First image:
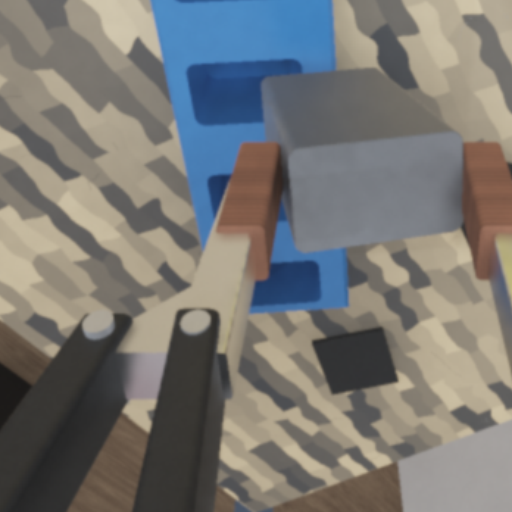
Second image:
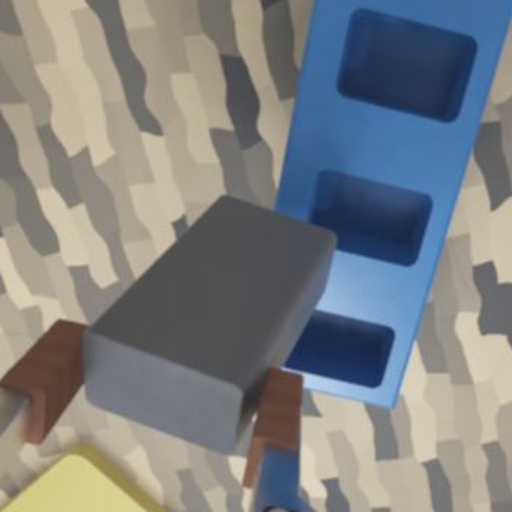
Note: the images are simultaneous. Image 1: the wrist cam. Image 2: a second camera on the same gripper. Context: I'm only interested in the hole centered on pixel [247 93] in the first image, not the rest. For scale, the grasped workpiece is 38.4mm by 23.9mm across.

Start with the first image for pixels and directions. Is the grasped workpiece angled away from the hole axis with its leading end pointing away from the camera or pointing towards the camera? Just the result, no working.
away
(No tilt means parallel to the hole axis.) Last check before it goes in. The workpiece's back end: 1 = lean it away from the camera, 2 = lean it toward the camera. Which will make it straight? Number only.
1
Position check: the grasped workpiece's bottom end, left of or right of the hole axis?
right
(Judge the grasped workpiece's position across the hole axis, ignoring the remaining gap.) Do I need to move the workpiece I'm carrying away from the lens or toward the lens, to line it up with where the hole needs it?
I need to move it away from the lens.
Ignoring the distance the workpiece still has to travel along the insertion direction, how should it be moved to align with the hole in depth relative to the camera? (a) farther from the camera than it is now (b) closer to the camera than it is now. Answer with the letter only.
a
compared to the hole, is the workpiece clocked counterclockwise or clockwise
clockwise
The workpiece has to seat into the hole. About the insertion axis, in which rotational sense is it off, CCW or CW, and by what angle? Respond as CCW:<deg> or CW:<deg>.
CW:2
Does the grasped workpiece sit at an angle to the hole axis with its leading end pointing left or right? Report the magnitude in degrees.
7 degrees left
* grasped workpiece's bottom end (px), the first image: (323, 108)
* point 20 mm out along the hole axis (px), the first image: (242, 124)
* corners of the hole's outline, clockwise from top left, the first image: (184, 64), (301, 58), (306, 120), (196, 126)
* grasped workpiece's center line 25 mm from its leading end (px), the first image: (338, 130)
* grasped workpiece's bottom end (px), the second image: (273, 245)
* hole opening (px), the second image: (367, 219)
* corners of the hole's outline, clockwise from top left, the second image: (318, 167), (435, 196), (415, 269), (302, 242)
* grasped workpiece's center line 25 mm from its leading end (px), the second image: (241, 287)
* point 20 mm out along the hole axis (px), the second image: (367, 232)
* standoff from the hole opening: 27.1 mm
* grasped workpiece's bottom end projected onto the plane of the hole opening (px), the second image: (284, 226)
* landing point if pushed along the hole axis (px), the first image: (322, 66)
